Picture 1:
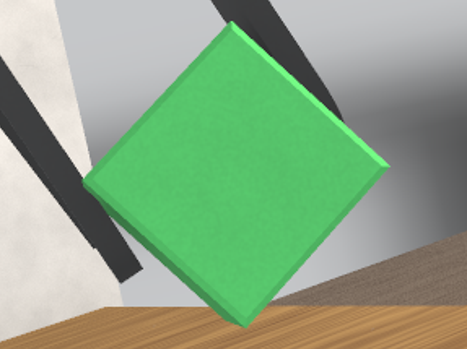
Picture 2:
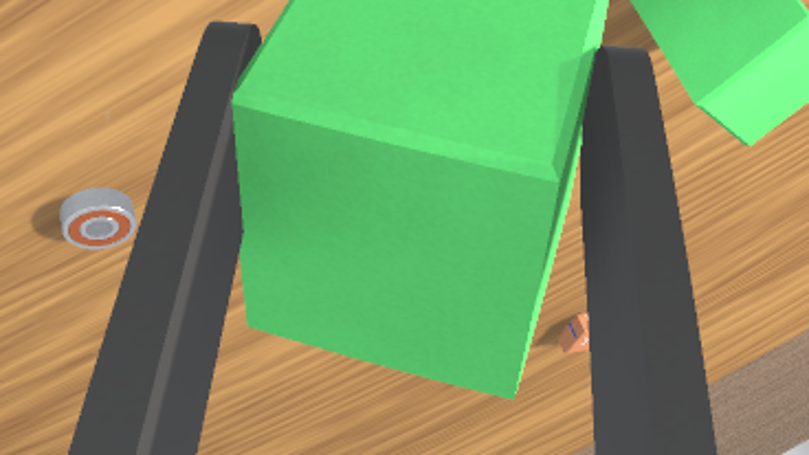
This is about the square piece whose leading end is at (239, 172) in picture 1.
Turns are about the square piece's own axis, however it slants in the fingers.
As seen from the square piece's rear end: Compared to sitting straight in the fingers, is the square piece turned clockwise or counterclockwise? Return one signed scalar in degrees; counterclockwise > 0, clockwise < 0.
-14
